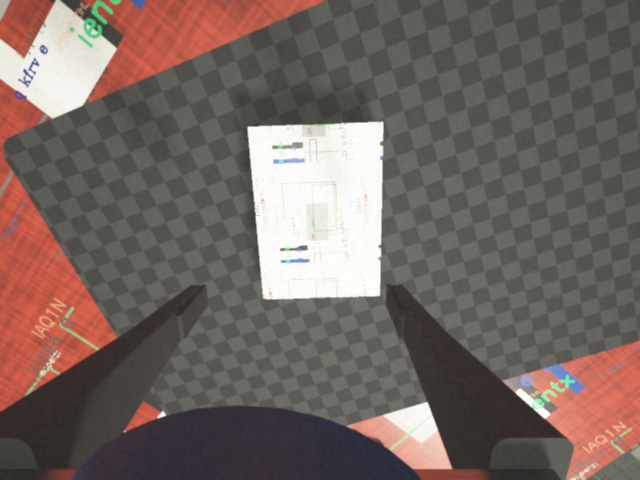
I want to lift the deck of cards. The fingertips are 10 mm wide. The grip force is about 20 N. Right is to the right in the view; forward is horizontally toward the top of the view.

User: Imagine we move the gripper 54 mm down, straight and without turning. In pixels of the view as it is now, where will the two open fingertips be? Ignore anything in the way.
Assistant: [239, 252] and [367, 252]

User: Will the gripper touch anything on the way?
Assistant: Yes

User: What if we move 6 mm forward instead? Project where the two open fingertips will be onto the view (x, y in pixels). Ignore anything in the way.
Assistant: [206, 281] and [386, 280]

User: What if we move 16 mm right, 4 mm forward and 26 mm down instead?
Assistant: [256, 264] and [407, 263]

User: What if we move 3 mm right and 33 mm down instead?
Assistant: [236, 266] and [379, 265]

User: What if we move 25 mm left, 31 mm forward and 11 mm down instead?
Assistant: [149, 216] and [324, 216]

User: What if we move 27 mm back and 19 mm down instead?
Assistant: [226, 326] and [375, 325]

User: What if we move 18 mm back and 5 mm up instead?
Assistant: [207, 340] and [385, 339]

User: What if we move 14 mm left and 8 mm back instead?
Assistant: [176, 311] and [351, 311]
